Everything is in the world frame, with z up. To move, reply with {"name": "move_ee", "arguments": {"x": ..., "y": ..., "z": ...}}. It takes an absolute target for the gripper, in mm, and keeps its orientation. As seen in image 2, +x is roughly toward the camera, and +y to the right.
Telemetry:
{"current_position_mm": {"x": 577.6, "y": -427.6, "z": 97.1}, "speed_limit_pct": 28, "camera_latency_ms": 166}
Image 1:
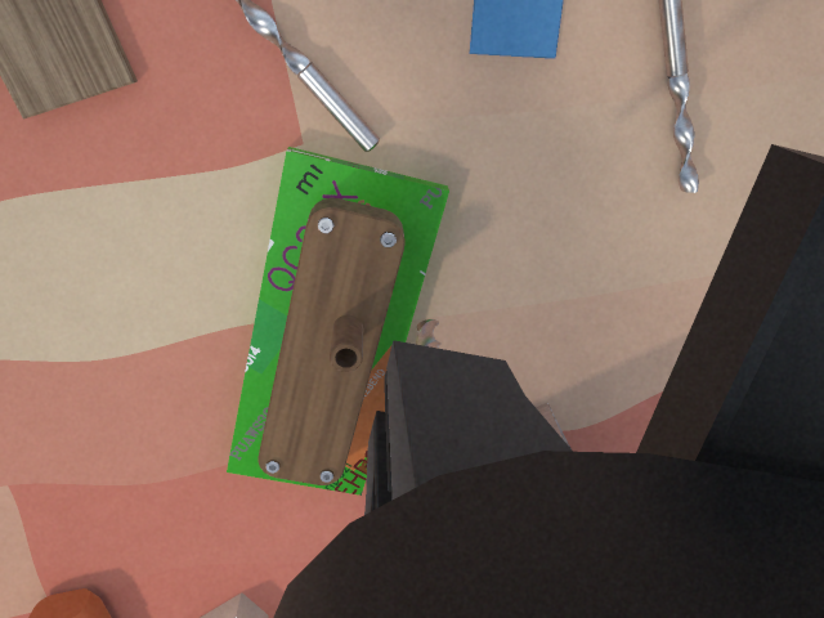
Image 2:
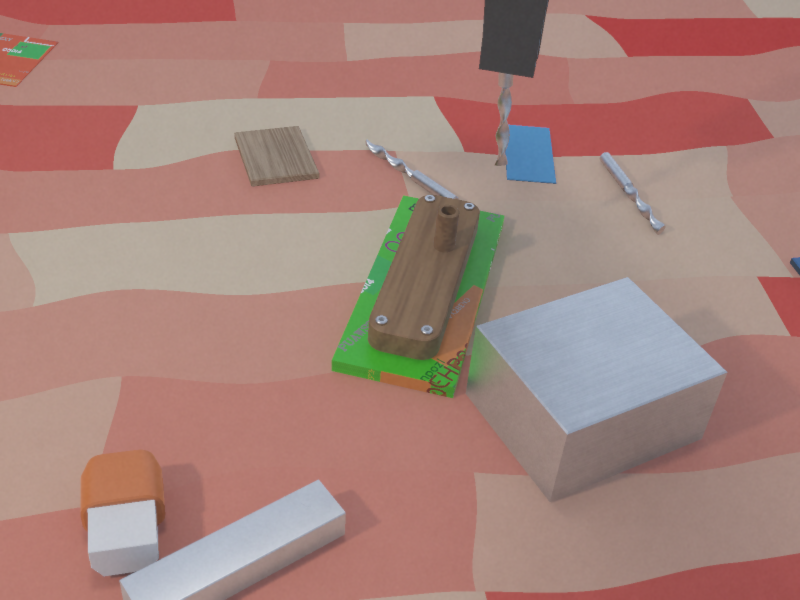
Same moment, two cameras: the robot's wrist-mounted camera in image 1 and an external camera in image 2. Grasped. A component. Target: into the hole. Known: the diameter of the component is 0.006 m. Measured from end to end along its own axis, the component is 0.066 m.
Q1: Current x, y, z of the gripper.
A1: {"x": 577.6, "y": -427.6, "z": 97.1}
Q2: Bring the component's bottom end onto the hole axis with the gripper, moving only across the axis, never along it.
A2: {"name": "move_ee", "arguments": {"x": 594.0, "y": -450.4, "z": 97.1}}
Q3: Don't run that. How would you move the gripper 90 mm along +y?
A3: {"name": "move_ee", "arguments": {"x": 577.6, "y": -337.6, "z": 97.1}}
